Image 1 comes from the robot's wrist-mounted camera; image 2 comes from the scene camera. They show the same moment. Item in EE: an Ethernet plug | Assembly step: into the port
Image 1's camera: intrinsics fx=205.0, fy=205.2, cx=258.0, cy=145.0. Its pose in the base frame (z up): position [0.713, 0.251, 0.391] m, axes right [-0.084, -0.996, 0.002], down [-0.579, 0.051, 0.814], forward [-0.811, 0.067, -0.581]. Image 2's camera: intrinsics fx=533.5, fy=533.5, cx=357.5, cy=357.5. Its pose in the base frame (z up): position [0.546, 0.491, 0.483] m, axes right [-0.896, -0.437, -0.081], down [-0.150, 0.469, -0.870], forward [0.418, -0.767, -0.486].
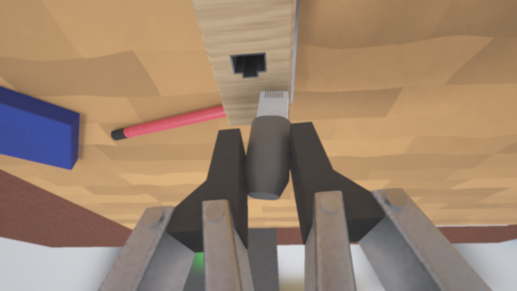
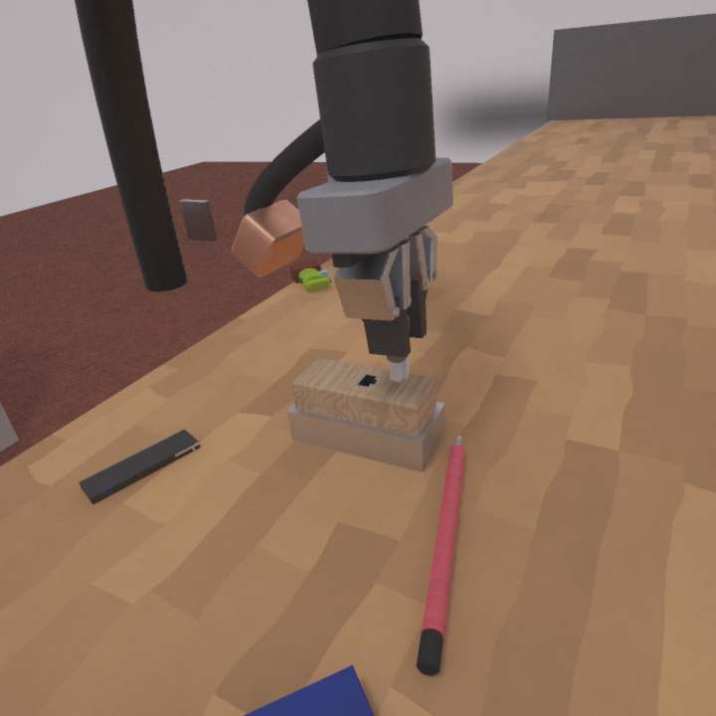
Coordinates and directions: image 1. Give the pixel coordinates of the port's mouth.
[248, 63]
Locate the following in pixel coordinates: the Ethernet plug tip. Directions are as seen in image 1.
[274, 96]
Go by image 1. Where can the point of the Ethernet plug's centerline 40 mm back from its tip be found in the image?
[264, 183]
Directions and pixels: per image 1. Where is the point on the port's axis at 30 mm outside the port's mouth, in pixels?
[246, 123]
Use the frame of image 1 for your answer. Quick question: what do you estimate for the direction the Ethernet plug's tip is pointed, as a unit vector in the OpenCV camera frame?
[0.12, -0.85, 0.51]
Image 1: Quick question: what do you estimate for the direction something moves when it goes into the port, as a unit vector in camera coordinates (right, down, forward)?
[0.00, -0.81, 0.58]
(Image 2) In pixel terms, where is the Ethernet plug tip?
[398, 375]
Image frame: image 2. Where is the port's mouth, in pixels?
[367, 380]
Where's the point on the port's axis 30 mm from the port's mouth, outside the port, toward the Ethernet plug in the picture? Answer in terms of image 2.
[363, 334]
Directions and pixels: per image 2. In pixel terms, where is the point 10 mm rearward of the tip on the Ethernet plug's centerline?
[398, 361]
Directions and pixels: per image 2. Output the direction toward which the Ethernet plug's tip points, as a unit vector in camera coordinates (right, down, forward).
[0.07, 0.79, 0.61]
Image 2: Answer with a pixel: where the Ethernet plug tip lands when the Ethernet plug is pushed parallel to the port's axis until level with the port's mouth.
[398, 377]
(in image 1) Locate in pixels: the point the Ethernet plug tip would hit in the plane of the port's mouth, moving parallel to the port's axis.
[274, 94]
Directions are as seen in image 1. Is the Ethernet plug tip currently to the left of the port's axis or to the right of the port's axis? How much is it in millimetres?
right, 10 mm
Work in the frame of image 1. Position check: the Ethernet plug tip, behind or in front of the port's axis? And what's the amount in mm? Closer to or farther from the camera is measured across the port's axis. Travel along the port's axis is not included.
behind, 15 mm
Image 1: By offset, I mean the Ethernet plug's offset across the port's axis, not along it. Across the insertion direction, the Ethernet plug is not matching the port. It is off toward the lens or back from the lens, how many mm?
Back from the lens, 15 mm.
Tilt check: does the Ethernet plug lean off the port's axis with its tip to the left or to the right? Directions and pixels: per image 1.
right
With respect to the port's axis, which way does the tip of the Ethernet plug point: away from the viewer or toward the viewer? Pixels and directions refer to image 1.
toward
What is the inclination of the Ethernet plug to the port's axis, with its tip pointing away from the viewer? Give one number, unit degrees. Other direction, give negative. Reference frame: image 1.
-4.6
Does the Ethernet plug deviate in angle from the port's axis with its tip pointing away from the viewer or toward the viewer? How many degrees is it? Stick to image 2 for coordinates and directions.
away, 8.7°
